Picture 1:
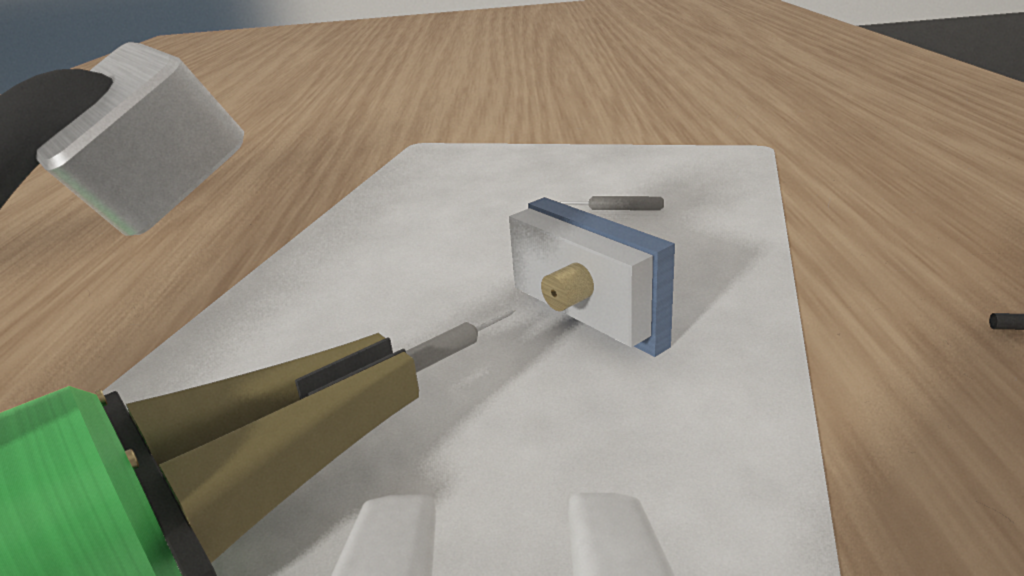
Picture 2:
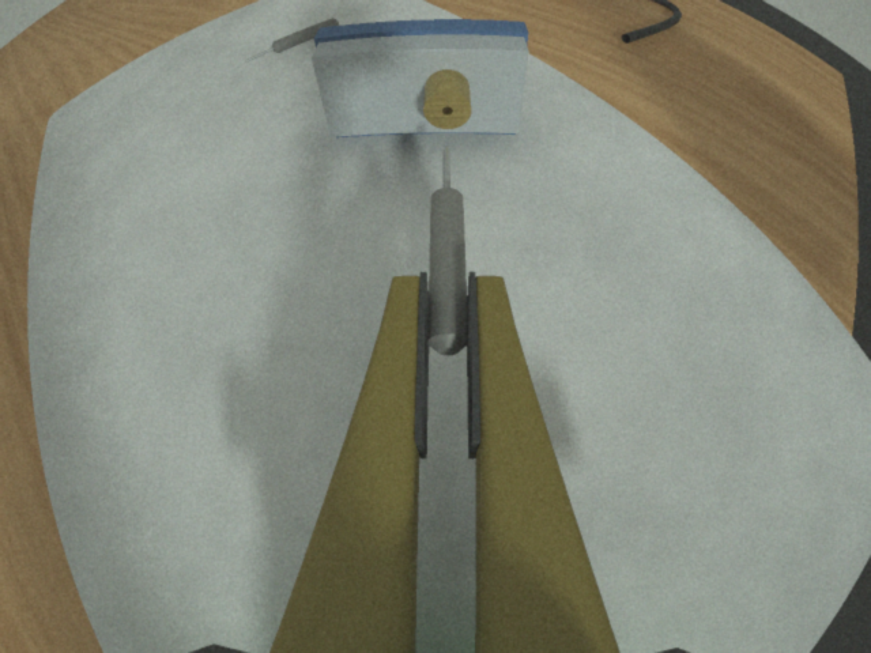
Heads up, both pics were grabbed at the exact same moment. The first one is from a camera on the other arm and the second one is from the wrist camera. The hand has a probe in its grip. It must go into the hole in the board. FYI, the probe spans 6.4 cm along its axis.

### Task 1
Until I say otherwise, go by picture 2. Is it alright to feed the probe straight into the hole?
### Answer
Yes. It's lined up and straight, so guide it straight in.
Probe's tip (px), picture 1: [515, 310]
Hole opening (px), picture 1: [553, 293]
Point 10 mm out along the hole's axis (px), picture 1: [534, 302]
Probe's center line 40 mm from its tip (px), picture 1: [427, 353]
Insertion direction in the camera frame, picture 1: [0.77, -0.36, 0.53]
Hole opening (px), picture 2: [447, 111]
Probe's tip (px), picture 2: [446, 146]
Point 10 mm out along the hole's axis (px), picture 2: [447, 129]
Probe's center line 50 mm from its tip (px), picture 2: [447, 293]
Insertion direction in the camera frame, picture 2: [0.01, -0.89, 0.46]
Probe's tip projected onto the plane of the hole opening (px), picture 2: [446, 109]
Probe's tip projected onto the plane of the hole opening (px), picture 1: [553, 291]
